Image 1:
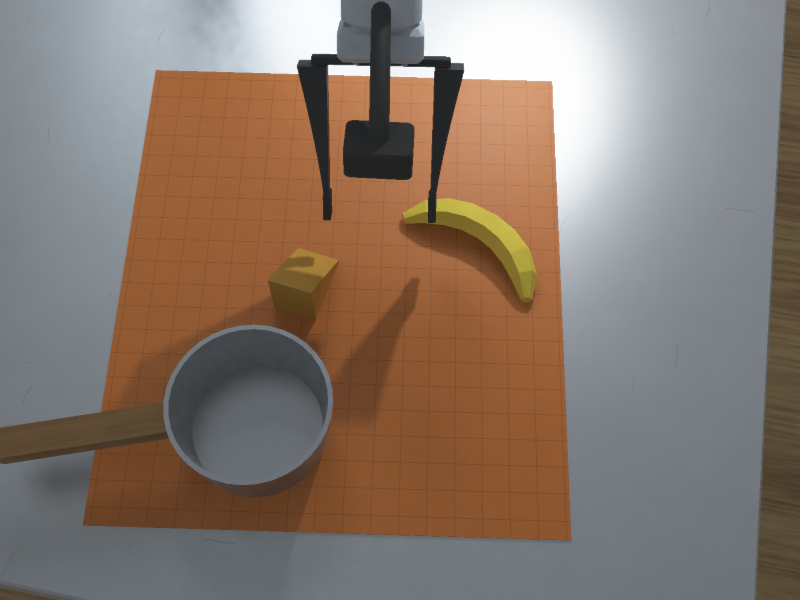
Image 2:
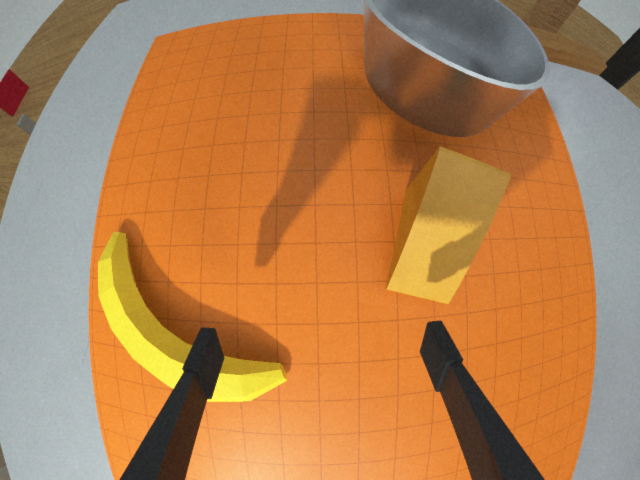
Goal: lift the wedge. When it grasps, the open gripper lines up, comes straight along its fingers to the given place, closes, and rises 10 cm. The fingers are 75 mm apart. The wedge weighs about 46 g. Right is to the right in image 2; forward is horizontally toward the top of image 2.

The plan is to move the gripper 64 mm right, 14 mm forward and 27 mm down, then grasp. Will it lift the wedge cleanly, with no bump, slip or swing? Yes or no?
No
